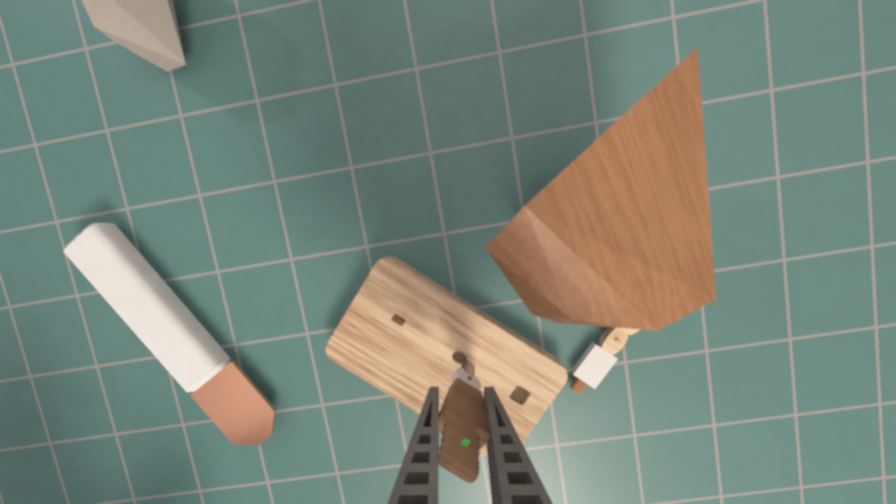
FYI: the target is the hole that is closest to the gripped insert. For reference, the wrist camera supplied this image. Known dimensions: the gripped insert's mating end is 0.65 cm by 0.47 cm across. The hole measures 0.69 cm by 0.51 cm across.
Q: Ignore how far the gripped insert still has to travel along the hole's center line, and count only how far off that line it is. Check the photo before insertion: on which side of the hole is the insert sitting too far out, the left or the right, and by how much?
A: The right, 3.7 mm
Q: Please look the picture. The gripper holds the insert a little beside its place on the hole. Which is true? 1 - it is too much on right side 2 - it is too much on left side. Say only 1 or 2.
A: 1
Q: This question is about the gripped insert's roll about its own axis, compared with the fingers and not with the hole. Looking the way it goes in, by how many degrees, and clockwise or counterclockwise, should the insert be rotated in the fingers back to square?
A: It should be rotated 31° counterclockwise back to square.
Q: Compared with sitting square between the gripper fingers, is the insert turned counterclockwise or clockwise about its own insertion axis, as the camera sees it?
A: Clockwise
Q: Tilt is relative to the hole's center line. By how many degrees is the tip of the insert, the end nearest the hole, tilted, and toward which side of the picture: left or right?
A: 5° to the right
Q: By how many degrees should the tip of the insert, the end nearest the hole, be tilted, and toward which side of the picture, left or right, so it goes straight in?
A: 5° to the left
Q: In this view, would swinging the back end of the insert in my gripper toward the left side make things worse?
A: Yes
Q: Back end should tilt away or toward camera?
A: toward
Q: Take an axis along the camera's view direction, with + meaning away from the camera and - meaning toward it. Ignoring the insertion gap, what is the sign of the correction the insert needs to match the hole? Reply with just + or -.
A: -
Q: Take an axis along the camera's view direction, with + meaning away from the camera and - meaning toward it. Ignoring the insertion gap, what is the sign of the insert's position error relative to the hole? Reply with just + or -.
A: +
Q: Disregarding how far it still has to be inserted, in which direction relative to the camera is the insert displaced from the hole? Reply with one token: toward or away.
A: away
